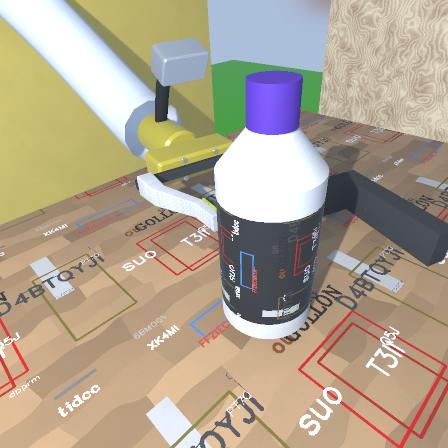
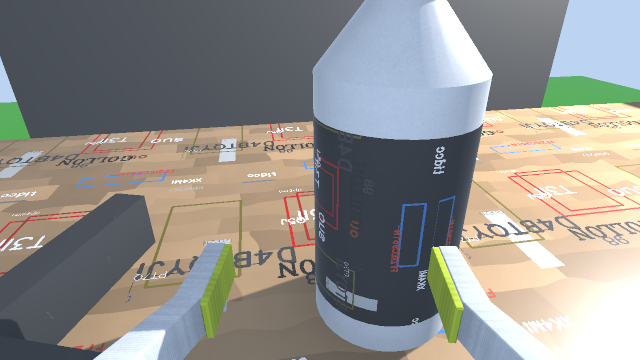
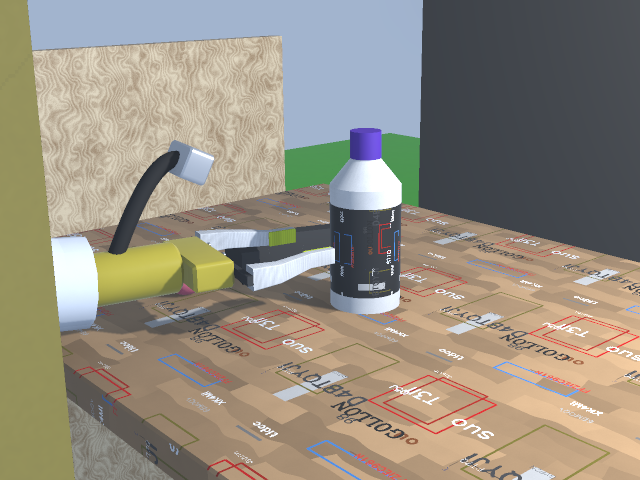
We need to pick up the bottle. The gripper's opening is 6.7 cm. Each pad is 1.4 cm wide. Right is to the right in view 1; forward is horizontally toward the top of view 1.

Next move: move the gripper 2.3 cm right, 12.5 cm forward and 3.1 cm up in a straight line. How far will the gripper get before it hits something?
All the way
